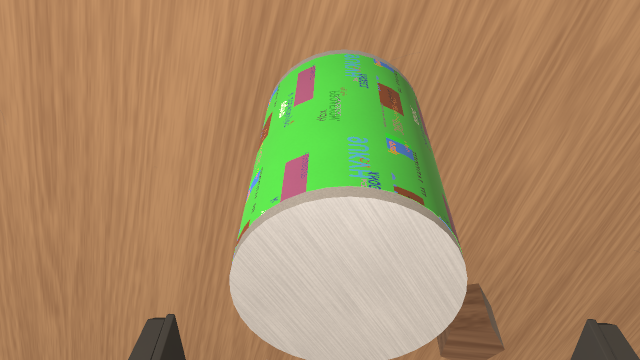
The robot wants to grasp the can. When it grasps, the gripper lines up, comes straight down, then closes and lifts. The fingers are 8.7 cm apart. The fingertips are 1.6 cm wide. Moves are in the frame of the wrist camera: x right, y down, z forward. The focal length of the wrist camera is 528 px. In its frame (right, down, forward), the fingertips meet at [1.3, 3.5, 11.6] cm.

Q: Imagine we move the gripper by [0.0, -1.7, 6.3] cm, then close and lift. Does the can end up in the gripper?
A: Yes.
